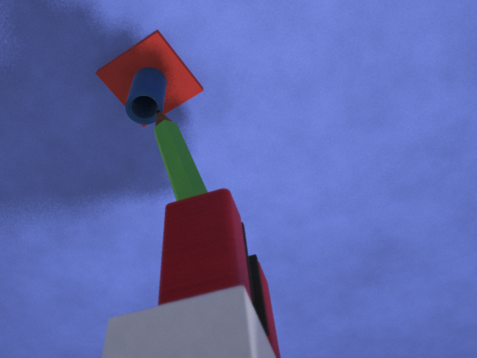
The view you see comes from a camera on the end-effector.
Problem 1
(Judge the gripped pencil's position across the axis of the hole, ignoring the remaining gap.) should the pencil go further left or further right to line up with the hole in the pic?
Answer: further left
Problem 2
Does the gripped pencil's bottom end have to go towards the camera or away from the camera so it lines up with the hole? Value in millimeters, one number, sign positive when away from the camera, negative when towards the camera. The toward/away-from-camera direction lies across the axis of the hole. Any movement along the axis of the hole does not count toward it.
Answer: 2.7
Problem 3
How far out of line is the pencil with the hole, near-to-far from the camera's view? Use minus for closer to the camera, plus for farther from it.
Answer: -2.7 mm
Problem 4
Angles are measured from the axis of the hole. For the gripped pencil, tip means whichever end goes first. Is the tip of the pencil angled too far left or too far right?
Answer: Too far left
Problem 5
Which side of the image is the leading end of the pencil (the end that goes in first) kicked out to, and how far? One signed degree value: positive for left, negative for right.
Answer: 13°
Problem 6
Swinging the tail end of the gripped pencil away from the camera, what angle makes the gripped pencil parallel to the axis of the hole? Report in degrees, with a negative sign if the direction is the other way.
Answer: 8
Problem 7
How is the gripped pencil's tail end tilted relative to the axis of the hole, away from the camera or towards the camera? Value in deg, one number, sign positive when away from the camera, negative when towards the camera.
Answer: -8
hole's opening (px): [144, 108]
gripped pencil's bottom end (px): [158, 110]
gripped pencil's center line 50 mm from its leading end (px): [181, 170]
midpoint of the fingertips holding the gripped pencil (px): [219, 247]
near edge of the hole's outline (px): [146, 97]
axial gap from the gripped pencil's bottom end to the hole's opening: 4.0 mm
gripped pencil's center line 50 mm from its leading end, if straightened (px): [146, 184]
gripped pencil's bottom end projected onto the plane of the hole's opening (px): [158, 106]
